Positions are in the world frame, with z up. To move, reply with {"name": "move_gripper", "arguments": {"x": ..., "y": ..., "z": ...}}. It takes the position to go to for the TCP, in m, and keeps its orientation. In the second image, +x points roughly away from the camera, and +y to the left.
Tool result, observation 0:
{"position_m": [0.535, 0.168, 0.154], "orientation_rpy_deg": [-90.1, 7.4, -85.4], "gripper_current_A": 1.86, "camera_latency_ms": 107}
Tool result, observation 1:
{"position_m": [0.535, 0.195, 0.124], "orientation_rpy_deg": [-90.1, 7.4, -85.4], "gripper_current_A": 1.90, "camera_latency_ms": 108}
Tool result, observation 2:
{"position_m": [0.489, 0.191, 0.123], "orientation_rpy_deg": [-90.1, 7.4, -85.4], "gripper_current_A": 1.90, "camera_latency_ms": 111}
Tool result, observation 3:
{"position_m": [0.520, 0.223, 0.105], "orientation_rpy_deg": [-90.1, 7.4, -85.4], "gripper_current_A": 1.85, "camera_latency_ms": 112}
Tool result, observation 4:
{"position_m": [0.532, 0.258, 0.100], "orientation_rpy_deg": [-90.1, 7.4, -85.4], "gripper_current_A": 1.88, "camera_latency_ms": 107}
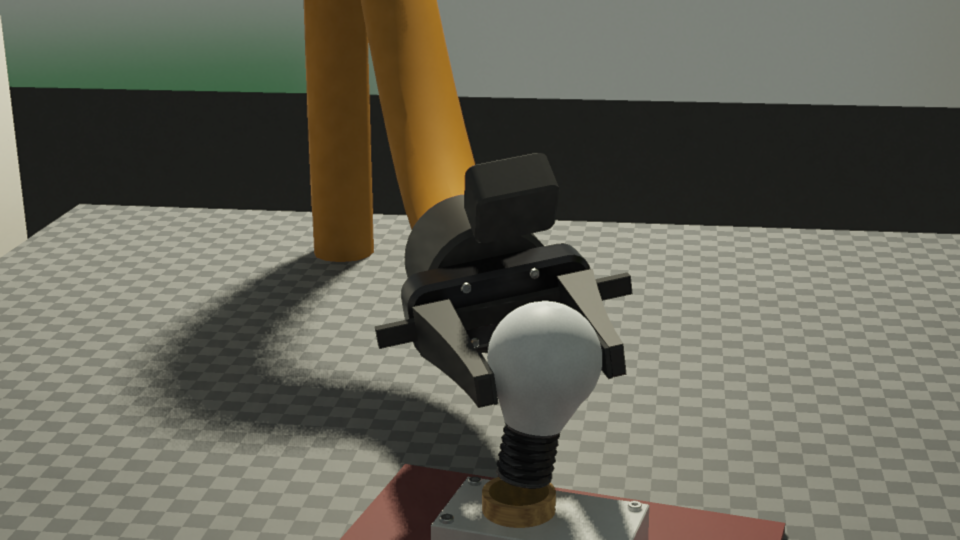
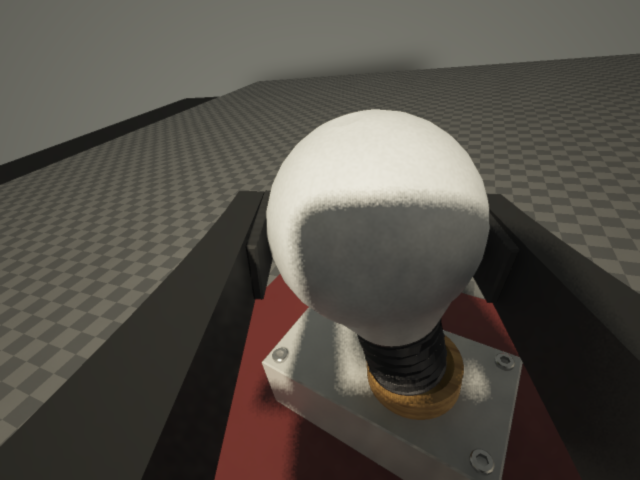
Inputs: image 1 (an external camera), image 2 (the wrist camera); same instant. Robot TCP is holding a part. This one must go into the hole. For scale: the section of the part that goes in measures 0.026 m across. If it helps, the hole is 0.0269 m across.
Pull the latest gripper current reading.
1.88 A

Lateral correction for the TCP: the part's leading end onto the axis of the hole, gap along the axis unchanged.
{"name": "move_gripper", "arguments": {"x": 0.536, "y": 0.255, "z": 0.100}}
